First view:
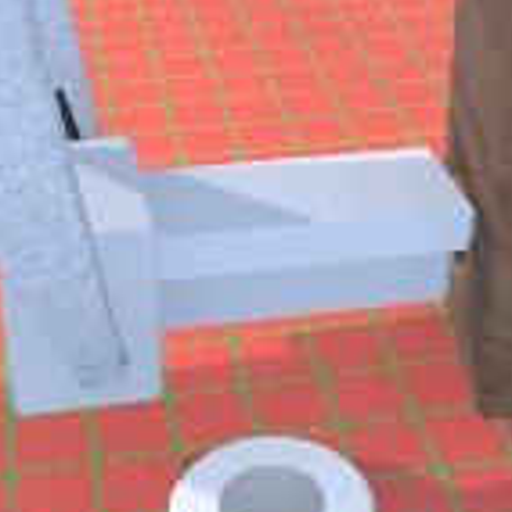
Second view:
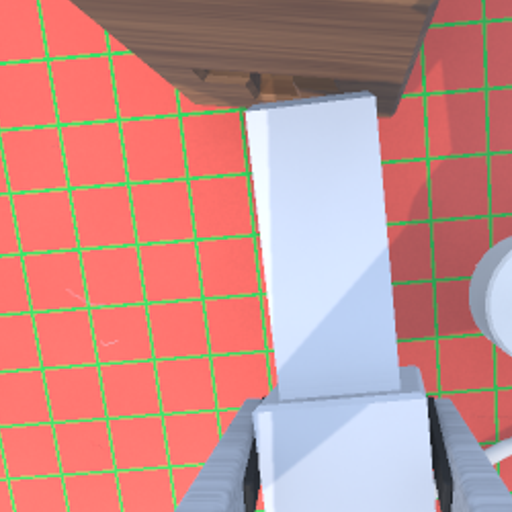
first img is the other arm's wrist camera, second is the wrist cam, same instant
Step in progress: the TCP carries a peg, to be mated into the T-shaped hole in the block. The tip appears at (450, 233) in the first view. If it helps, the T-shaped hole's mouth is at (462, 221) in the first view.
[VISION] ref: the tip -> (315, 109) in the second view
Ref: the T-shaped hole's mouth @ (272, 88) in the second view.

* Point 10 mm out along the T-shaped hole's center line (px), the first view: (403, 223)
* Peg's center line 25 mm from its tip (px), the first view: (300, 248)
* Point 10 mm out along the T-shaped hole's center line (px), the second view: (270, 147)
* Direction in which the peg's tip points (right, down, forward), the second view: [-0.10, -0.98, -0.19]
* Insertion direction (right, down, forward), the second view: [0.07, -0.97, -0.22]
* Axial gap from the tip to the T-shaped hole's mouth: 0.35 cm
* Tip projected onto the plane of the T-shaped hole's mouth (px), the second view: (317, 88)
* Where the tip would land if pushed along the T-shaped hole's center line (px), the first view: (471, 232)
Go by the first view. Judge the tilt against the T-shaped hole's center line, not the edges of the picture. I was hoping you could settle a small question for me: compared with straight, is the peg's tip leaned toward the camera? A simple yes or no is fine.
No
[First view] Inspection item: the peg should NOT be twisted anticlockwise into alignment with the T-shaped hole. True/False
True
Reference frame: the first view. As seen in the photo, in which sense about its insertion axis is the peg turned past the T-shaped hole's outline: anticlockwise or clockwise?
anticlockwise
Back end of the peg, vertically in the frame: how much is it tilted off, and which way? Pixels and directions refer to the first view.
3°, down
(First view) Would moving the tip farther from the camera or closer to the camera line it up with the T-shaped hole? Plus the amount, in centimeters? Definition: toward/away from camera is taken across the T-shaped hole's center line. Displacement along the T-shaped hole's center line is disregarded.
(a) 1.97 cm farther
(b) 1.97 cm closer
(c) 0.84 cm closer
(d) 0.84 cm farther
d
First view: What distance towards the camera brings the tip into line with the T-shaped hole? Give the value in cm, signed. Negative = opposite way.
-0.84
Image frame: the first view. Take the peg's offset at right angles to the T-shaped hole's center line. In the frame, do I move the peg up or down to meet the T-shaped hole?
up
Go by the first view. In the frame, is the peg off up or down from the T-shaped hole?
down
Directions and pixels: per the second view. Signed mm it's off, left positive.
-7.7 mm
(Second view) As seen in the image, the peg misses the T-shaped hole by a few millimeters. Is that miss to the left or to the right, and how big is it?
To the right, 7.7 mm
